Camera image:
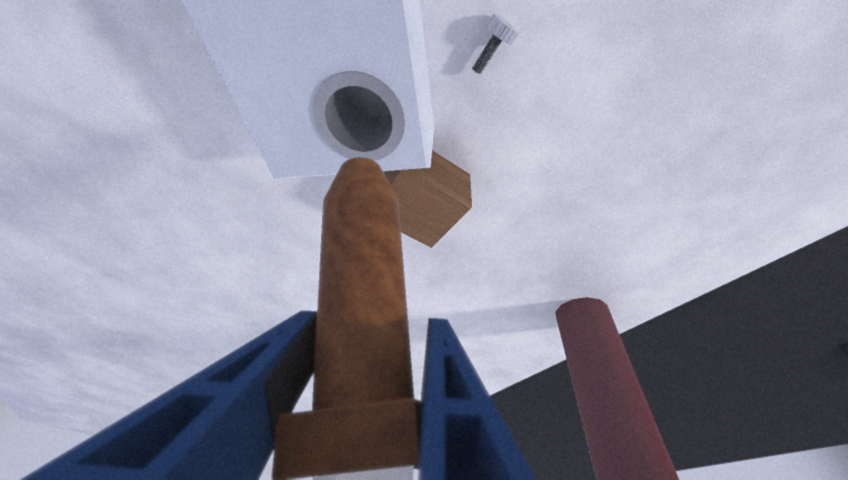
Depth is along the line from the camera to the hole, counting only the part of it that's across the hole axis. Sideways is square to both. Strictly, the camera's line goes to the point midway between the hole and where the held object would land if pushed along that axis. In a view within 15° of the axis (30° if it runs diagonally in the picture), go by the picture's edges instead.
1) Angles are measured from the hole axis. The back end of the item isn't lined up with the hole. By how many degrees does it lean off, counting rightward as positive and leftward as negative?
+16.6°

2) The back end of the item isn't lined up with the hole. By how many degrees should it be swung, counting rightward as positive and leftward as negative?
-16.6°

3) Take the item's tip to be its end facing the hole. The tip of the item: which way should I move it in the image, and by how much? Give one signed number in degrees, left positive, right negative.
-16.6°

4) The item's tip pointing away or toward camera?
toward

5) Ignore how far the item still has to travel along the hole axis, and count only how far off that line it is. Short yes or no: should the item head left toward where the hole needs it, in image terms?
Yes

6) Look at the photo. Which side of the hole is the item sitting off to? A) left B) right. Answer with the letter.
B

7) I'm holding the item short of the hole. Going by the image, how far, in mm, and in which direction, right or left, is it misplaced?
8 mm, right
